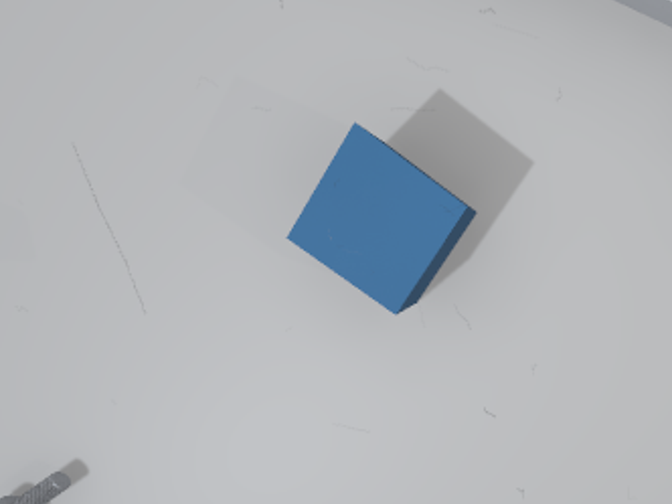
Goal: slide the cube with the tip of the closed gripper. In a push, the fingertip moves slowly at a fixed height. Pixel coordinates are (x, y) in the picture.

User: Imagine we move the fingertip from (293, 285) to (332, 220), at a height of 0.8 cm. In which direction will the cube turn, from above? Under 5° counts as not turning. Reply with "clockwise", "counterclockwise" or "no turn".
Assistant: clockwise
